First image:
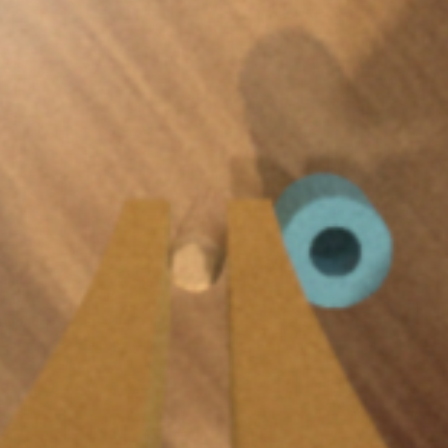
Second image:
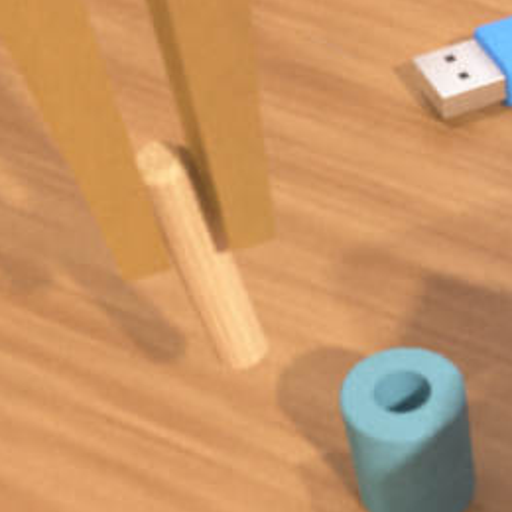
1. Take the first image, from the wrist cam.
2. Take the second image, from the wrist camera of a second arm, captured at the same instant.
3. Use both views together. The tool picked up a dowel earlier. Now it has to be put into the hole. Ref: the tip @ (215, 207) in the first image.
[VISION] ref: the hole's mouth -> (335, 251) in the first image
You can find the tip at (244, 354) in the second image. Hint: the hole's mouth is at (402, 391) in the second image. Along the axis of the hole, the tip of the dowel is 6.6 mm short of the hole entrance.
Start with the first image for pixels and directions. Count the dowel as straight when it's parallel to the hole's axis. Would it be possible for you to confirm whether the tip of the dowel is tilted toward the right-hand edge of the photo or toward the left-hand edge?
It is tilted toward the right-hand edge.
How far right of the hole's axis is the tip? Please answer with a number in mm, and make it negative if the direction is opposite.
-17.1
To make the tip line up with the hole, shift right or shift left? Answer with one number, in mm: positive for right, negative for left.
17.1
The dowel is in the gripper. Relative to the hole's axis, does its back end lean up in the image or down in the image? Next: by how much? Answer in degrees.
Down, 1°
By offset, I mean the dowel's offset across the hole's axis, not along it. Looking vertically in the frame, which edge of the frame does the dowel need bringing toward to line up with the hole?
The bottom edge
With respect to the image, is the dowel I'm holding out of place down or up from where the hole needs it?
up
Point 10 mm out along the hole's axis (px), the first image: (343, 269)
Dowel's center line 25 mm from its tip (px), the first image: (197, 254)
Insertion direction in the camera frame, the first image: [-0.01, -0.04, 1.00]
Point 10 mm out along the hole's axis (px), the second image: (392, 333)
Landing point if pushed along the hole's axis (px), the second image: (255, 391)
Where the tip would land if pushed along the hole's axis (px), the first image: (214, 198)
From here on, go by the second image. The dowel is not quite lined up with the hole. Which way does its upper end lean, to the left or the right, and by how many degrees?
To the left, 5°
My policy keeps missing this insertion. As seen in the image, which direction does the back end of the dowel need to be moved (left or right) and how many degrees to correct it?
Right, 5 degrees
